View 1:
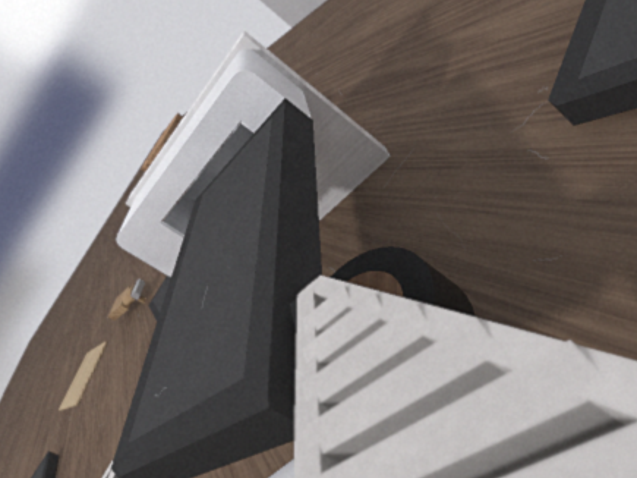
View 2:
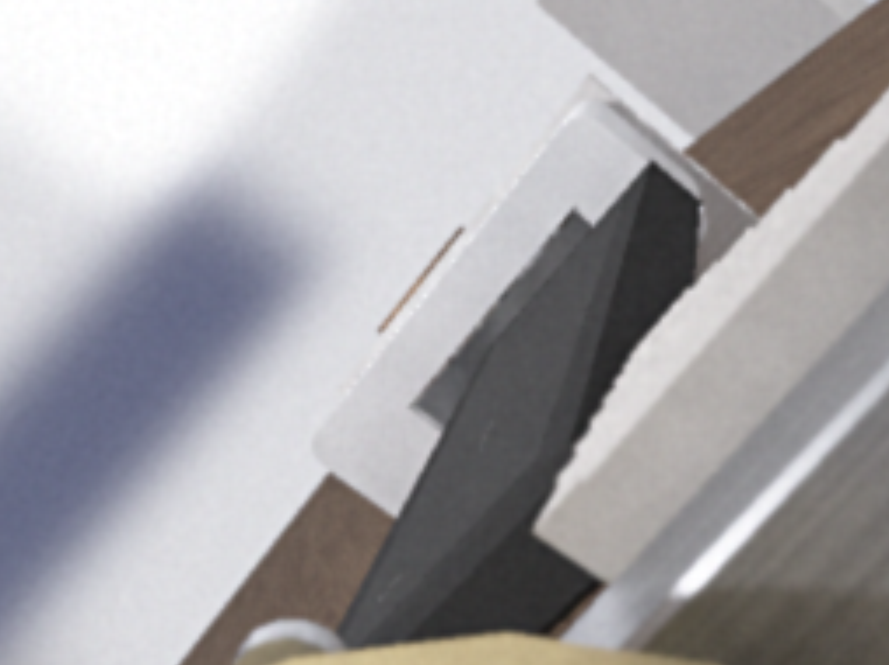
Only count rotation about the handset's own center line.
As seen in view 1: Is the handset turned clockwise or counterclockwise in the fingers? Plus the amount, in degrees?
0°
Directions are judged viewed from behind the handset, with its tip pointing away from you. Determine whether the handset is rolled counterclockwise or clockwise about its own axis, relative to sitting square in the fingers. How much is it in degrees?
0°
